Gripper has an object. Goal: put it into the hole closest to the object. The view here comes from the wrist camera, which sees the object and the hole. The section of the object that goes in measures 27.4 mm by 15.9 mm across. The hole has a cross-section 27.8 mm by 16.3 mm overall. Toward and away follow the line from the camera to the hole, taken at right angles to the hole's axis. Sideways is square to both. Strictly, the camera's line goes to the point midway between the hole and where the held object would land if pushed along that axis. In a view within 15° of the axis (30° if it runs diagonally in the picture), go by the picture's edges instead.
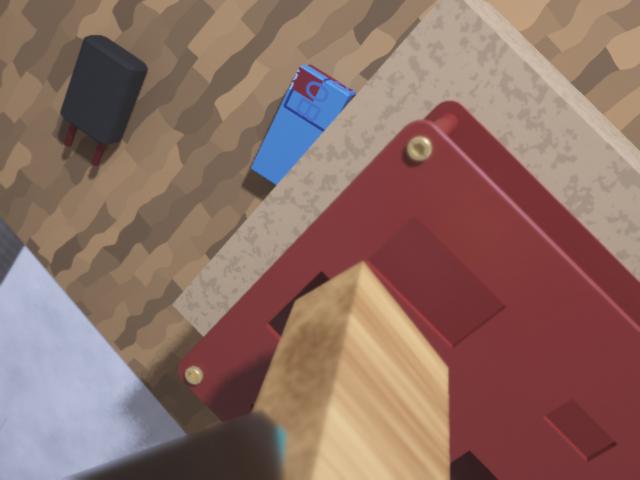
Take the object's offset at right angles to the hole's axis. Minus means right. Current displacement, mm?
6.4 mm
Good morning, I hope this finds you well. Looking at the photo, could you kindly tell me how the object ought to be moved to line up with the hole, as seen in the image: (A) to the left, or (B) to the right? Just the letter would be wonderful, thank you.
B
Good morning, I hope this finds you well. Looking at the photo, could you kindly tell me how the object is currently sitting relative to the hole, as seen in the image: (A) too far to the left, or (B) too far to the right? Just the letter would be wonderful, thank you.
A
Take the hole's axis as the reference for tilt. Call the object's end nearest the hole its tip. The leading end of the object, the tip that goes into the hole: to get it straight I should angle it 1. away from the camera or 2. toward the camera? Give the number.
1
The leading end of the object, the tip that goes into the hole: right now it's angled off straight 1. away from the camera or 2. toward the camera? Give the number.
2
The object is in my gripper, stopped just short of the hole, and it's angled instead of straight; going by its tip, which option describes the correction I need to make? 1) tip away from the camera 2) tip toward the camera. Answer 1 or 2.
1
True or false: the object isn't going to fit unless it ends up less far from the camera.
True
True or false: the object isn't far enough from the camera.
False
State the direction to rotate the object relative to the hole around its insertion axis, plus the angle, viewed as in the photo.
counterclockwise, 12.4°
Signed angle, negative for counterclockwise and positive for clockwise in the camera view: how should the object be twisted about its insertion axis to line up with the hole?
-12.4°
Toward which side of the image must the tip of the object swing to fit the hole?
Right
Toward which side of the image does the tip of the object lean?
Left
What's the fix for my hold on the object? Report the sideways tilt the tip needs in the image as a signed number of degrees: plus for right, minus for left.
12.0°
